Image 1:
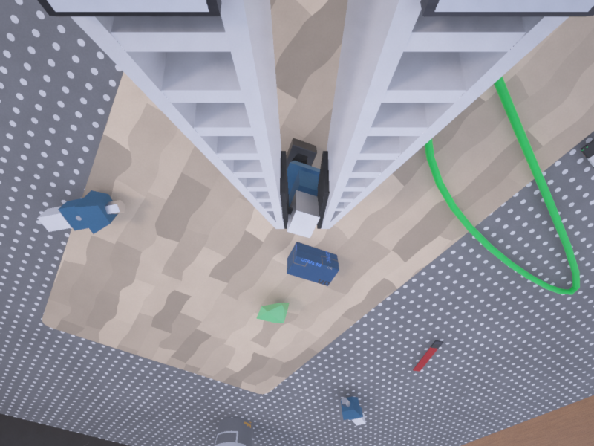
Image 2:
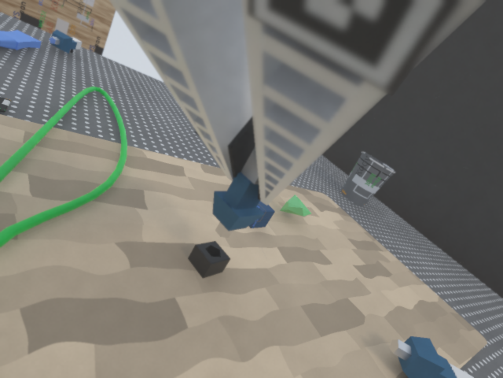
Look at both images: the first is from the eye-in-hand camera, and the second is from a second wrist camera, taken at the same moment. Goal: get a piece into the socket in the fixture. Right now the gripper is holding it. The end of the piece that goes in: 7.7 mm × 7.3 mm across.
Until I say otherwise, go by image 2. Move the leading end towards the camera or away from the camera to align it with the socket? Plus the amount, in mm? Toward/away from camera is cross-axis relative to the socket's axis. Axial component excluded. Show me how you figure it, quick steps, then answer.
Image 2: leading end at [222, 233], socket at [213, 251]
Image 1: leading end at [301, 168], socket at [300, 160]
Let g be the gap along the axis, d the offset away from image 2's camera, and s the offset to the right in image 2
s ≈ -0.9 mm
In image 2 it looks 9.6 mm out along the axis: 0.83 g + 0.56 d = 9.6
In image 1 it looks 4.0 mm out along the axis: 0.42 g + 0.89 d + 0.16 s = 4.0
Solving: g = 12.4 mm, d = -1.2 mm
Answer: away, 1.2 mm
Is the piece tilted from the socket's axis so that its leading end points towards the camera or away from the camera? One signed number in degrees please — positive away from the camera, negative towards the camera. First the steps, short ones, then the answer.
If it were straight, the piece would be seen about 59° from end-on
It's seen about 59° from end-on
Its tail end leans 59 - 59 = 0°
Answer: 0
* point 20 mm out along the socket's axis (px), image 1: [300, 178]
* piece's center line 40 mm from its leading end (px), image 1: [303, 212]
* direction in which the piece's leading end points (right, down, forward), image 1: [0.00, -0.58, 0.81]
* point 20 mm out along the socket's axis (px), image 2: [231, 221]
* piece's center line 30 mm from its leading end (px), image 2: [251, 183]
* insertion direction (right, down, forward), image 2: [-0.47, 0.81, 0.35]
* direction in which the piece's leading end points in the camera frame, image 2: [-0.48, 0.80, 0.36]
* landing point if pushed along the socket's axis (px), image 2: [211, 251]
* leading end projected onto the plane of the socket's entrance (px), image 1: [301, 158]
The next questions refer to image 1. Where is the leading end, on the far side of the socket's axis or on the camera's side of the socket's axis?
camera's side
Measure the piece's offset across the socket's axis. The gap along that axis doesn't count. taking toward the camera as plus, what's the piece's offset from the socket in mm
+1.3 mm
